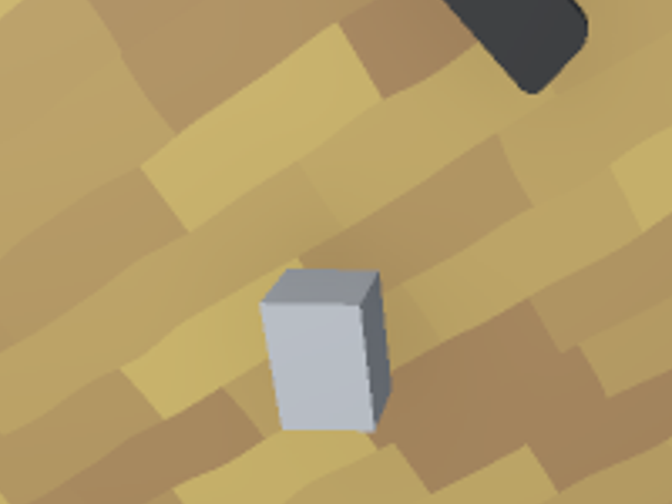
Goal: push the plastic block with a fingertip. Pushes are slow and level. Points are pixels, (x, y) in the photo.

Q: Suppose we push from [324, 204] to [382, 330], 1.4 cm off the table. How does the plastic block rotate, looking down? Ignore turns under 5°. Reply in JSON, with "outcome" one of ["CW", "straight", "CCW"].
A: {"outcome": "CW"}

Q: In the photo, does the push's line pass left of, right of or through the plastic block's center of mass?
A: Right of it

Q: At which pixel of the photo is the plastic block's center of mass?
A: [330, 349]

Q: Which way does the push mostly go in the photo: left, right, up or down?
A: down
